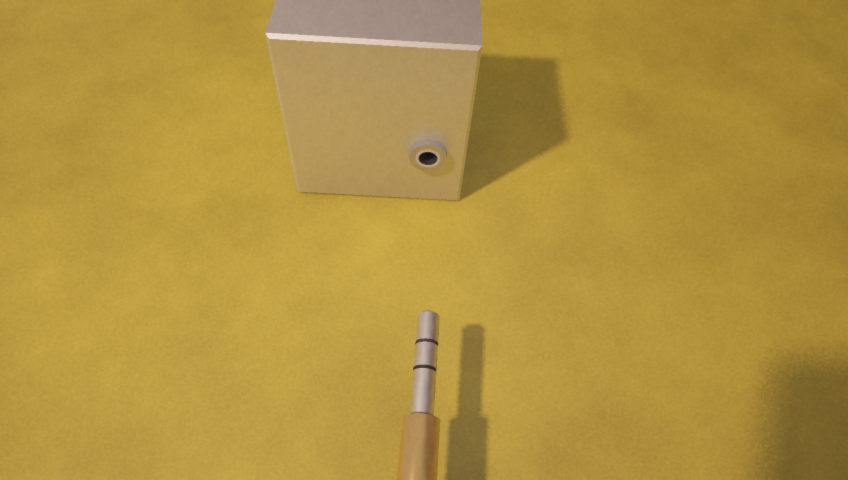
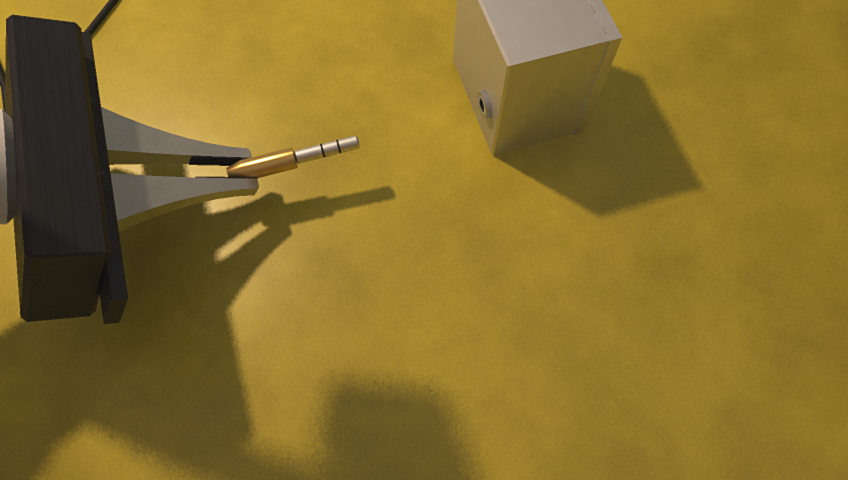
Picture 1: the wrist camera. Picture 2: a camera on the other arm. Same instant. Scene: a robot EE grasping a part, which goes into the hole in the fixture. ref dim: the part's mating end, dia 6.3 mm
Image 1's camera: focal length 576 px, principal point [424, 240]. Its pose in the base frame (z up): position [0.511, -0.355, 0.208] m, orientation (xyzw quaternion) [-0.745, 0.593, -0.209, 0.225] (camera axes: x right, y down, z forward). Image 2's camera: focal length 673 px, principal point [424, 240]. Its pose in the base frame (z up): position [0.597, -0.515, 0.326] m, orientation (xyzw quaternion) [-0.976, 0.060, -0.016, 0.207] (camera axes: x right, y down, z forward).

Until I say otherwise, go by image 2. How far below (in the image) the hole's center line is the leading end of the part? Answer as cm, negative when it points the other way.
0.18

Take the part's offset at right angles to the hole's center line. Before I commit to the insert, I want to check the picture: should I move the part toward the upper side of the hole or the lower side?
Move it toward the upper side in the picture.

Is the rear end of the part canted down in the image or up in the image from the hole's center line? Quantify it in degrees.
0°

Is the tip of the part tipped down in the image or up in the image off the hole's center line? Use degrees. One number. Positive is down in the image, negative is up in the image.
0

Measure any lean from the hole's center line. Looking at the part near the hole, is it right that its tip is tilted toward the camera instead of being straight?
Yes

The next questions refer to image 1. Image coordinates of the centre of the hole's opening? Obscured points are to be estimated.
[427, 158]

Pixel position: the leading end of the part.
[428, 313]

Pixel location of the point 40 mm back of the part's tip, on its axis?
[418, 459]

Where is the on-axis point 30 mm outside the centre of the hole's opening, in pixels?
[425, 227]

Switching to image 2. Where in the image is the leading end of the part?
[358, 141]

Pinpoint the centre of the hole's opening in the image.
[481, 105]

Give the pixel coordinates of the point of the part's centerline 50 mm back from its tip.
[251, 168]

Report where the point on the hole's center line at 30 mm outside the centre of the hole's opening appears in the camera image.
[421, 121]

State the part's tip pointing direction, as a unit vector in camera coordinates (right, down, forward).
[0.96, -0.26, 0.07]

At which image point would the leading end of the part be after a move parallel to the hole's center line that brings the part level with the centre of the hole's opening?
[483, 109]

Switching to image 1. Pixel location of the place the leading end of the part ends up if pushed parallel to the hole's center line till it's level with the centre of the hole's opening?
[433, 159]
